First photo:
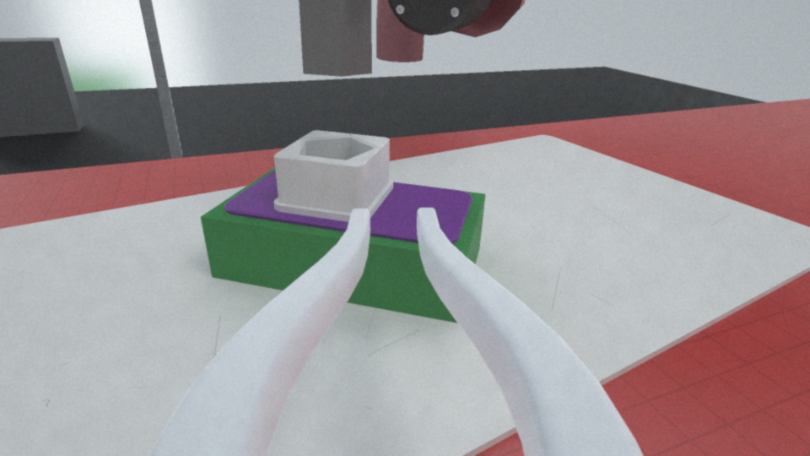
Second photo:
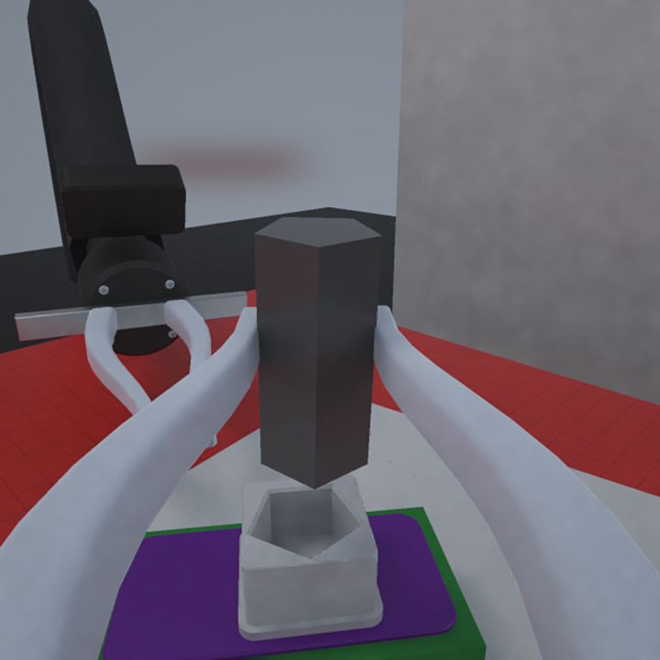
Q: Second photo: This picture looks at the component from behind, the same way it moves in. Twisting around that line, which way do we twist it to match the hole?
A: Counterclockwise.
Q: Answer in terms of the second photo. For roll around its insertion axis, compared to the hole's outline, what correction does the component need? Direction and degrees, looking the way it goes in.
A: Counterclockwise 6°
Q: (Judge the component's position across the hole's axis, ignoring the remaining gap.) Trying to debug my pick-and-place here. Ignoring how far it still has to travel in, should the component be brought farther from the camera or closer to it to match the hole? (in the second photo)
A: Farther
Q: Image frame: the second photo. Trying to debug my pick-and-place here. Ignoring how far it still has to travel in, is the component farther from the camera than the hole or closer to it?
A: Closer
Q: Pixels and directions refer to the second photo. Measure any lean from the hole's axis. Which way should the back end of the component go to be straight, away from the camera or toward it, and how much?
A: Away from the camera, 4 degrees.
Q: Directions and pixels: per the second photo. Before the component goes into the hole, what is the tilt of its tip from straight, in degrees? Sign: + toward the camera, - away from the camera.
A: -4°
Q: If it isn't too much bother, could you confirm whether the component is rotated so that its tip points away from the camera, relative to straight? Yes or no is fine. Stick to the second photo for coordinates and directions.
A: Yes
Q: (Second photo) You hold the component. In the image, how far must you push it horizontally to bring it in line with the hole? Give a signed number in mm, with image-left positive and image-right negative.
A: +3.1 mm
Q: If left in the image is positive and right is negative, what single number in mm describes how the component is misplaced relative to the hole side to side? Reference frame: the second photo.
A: -3.1 mm
